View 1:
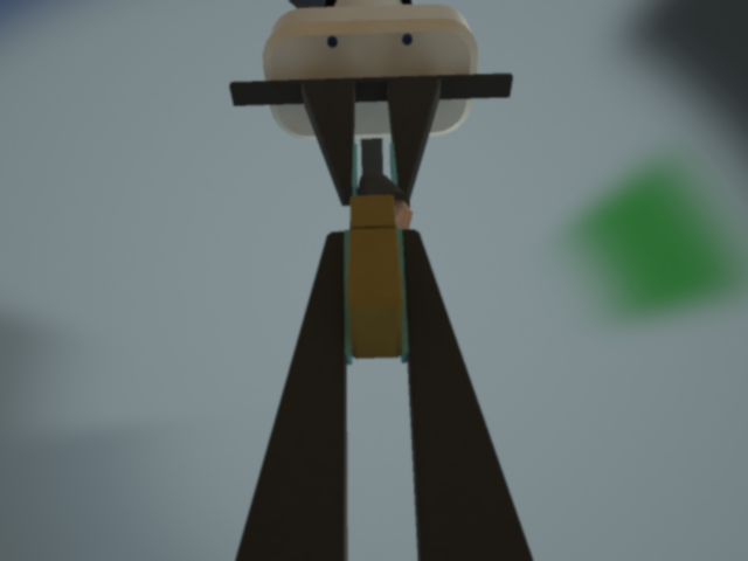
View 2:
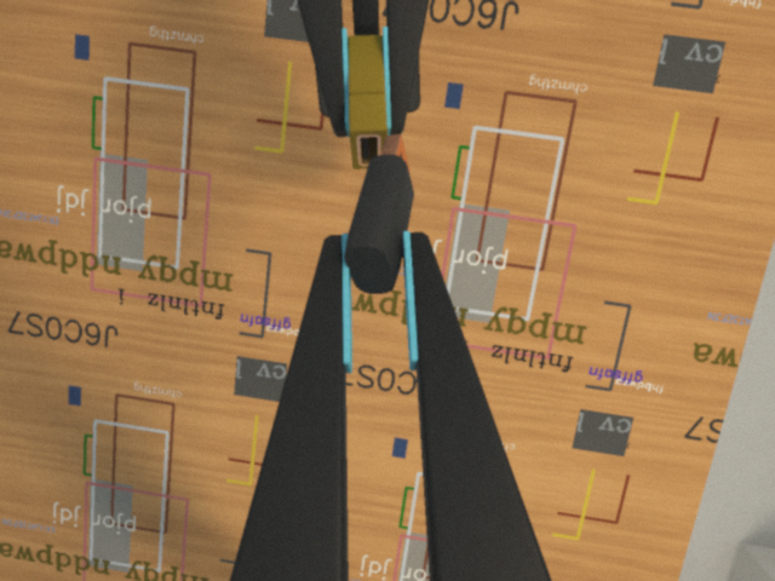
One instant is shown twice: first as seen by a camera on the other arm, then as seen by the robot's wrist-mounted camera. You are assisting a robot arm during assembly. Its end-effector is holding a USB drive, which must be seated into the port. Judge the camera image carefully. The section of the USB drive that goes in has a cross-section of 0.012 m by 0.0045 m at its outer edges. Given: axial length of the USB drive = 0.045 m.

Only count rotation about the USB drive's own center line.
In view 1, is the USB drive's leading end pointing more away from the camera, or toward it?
toward
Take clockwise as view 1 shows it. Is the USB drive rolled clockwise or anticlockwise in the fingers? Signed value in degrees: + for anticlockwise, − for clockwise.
-13
